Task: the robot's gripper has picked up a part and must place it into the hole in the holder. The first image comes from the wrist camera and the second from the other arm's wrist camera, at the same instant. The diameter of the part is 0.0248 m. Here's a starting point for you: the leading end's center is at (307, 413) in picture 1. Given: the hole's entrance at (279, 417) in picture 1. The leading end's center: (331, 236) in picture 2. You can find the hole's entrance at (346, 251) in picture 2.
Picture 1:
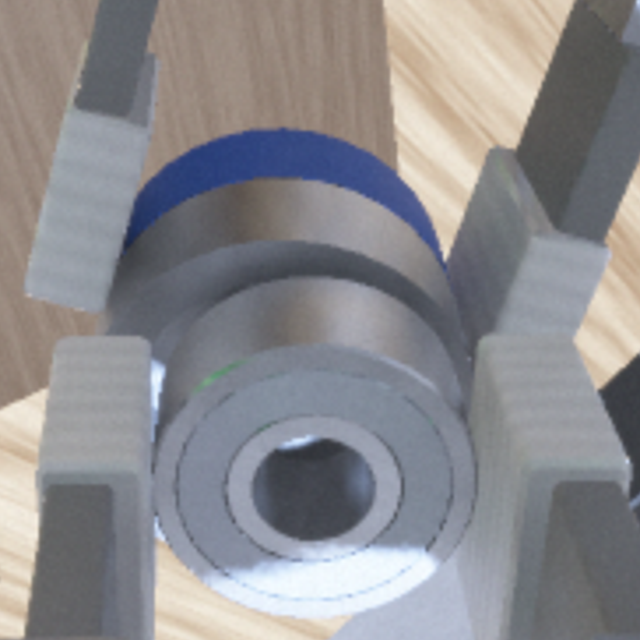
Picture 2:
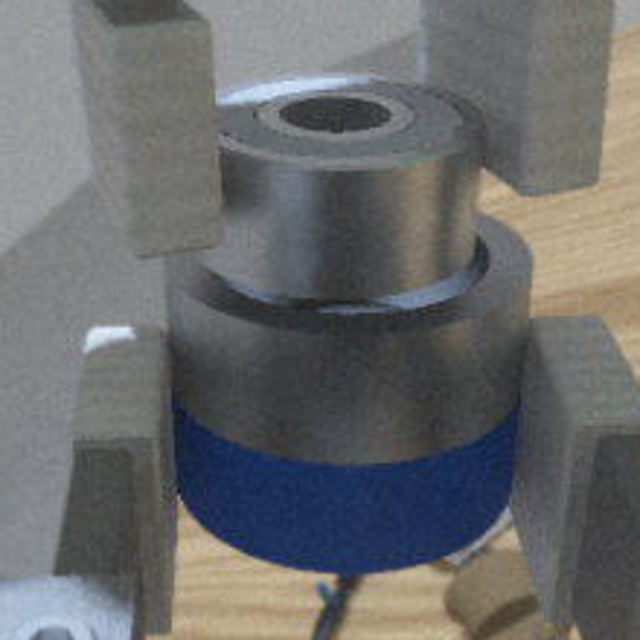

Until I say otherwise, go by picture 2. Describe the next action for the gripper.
Move the part 1.3 mm to the right and 2.8 mm further from the camera. Then push it straight in.
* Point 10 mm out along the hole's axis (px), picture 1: (282, 487)
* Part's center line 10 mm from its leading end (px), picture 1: (312, 481)
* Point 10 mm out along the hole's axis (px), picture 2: (348, 145)
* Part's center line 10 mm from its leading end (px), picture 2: (334, 127)
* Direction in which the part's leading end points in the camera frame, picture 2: [0.01, 0.88, 0.47]
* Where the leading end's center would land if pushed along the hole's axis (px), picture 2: (331, 263)
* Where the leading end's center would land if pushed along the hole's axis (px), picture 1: (306, 396)
